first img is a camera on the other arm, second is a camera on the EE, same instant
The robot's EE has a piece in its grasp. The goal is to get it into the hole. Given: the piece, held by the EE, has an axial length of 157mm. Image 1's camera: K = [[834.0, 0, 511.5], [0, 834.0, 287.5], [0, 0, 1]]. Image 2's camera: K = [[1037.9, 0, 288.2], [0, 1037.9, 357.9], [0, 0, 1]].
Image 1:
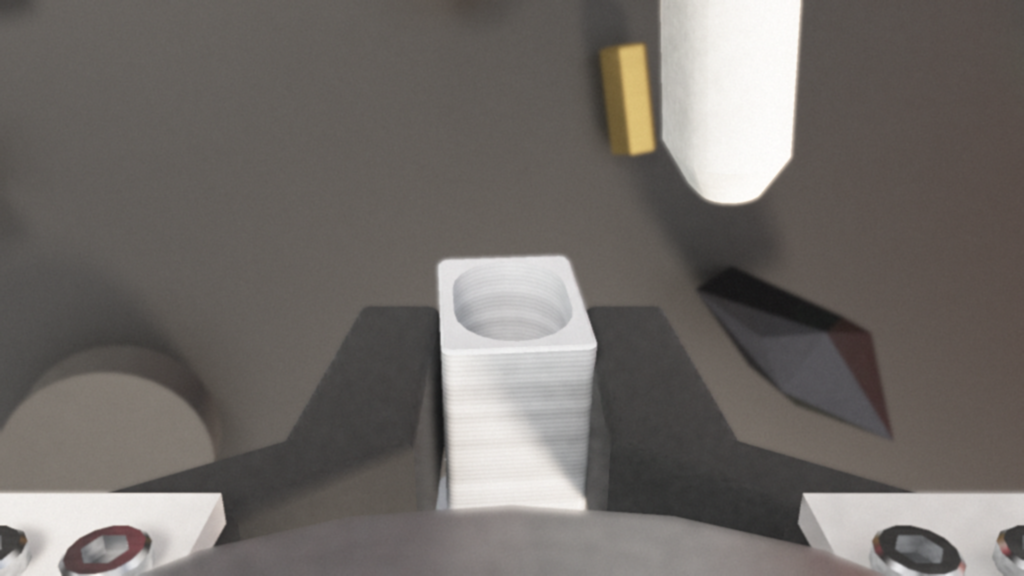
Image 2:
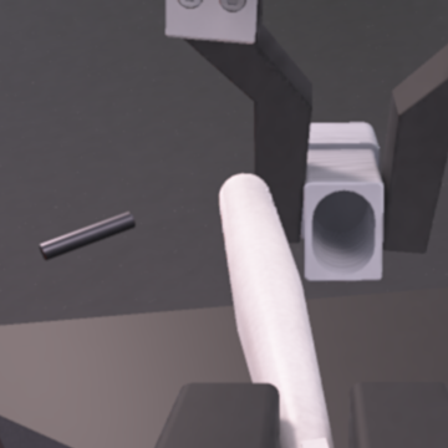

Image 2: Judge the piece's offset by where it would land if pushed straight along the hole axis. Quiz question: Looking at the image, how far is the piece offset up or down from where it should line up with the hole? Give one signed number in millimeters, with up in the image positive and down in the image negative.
+9.7 mm

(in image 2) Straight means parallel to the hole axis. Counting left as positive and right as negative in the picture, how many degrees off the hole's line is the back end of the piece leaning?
-7°

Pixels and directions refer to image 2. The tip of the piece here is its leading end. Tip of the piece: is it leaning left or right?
Left.

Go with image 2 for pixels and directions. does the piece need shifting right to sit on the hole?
yes

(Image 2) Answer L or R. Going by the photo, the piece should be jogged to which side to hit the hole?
R

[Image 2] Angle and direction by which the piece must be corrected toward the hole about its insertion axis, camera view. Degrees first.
6° clockwise

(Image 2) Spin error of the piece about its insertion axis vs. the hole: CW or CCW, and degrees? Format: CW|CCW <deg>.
CCW 6

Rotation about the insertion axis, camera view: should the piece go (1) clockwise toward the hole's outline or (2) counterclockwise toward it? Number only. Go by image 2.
1
